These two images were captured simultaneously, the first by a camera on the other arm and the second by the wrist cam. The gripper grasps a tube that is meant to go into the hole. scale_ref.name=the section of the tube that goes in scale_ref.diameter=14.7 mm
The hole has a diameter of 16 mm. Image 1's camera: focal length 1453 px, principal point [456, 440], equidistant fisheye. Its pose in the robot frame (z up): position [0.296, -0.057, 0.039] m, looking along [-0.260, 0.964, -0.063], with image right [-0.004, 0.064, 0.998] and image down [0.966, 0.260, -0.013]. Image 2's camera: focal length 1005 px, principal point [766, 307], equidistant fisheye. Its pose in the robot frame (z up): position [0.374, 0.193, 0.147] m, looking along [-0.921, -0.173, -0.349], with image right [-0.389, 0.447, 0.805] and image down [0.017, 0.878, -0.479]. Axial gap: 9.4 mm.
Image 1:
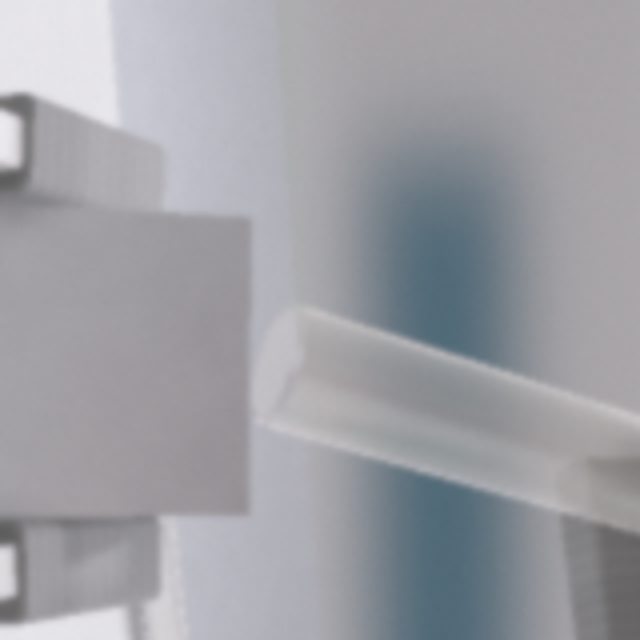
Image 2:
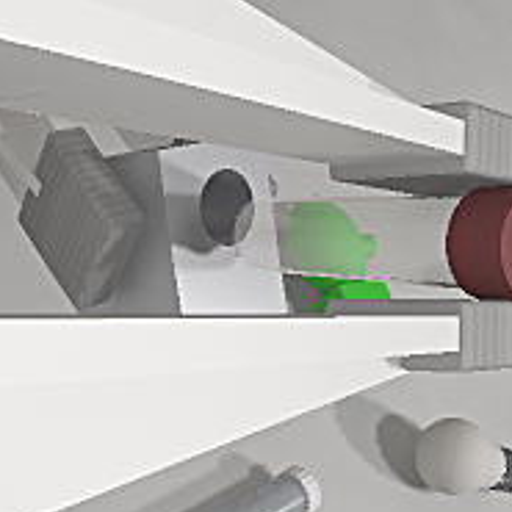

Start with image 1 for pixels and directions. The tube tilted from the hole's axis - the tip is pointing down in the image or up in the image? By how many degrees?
Up, 15°
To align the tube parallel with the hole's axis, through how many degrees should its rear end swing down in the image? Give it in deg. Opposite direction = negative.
-15
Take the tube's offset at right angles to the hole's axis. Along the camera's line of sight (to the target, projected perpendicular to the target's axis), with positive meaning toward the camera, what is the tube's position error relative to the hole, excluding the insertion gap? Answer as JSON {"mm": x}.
{"mm": -5.9}
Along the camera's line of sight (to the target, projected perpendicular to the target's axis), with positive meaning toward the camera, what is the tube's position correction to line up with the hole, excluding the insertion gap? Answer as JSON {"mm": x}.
{"mm": 5.9}
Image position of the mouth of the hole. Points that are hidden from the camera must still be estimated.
[211, 356]
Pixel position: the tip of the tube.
[273, 363]
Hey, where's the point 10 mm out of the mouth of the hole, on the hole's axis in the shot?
[295, 359]
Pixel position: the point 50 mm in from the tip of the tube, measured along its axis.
[622, 470]
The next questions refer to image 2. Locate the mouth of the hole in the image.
[227, 207]
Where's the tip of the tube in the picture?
[261, 234]
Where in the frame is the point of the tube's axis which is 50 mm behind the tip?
[412, 239]
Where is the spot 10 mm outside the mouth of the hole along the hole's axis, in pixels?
[260, 205]
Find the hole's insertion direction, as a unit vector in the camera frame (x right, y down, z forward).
[-0.96, -0.01, 0.28]
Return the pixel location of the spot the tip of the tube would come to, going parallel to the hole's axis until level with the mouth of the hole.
[231, 235]
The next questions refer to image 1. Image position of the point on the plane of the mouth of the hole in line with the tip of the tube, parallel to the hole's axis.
[196, 361]
